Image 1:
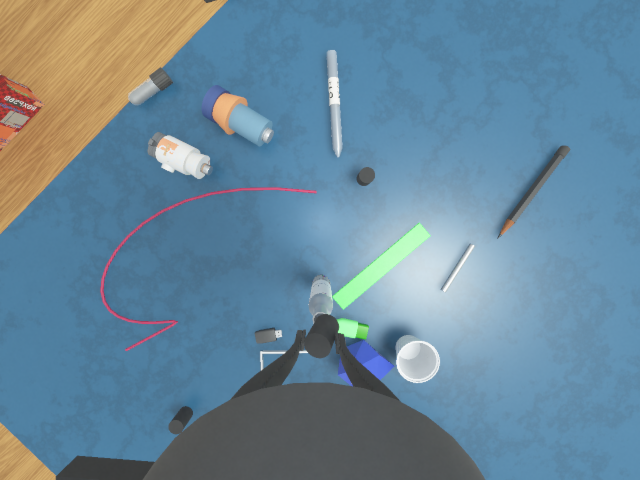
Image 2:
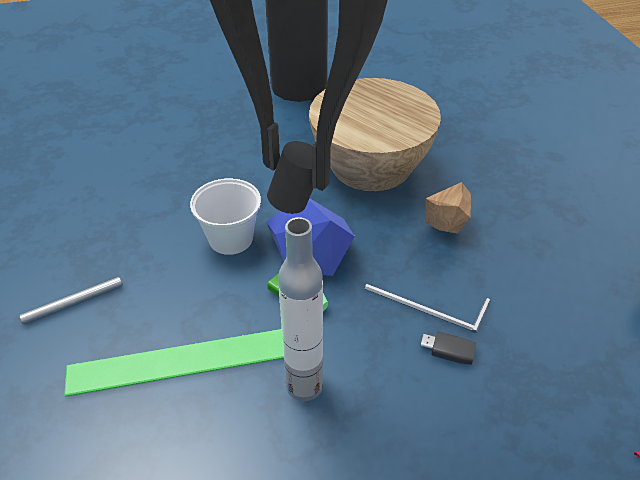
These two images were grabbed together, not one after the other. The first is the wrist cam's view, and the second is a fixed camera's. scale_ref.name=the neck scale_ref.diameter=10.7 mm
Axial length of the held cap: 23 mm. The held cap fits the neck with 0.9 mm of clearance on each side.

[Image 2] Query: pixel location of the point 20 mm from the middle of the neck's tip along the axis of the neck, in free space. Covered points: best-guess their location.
(297, 188)
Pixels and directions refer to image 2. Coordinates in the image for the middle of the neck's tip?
(298, 226)
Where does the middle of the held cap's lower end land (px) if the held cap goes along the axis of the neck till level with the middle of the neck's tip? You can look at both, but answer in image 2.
(287, 223)
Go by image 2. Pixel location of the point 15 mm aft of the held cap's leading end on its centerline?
(297, 170)
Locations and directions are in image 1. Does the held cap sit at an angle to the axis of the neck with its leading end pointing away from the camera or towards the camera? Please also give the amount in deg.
10° towards
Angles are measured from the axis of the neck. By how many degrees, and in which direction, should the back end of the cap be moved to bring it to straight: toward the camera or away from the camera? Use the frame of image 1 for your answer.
10°, toward the camera
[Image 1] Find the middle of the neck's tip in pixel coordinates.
(320, 319)
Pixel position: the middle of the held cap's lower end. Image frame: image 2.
(286, 200)
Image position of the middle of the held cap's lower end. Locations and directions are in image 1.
(327, 325)
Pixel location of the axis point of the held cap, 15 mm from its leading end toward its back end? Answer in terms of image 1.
(320, 338)
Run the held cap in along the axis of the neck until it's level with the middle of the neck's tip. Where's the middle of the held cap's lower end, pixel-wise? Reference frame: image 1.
(327, 318)
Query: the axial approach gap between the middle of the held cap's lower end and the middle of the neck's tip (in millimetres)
12.7
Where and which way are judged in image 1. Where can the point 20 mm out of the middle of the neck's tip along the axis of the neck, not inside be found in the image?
(320, 330)
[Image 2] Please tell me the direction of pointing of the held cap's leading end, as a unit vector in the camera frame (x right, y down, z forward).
[-0.32, 0.69, 0.65]
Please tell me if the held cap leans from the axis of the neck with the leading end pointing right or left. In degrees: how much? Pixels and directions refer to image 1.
16° right
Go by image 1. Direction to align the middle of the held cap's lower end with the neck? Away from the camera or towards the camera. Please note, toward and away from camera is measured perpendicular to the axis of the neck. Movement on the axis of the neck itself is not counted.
away
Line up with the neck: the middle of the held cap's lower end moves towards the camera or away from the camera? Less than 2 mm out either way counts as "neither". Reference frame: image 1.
neither
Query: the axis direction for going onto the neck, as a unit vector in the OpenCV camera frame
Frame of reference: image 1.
[0.01, -0.06, 1.00]
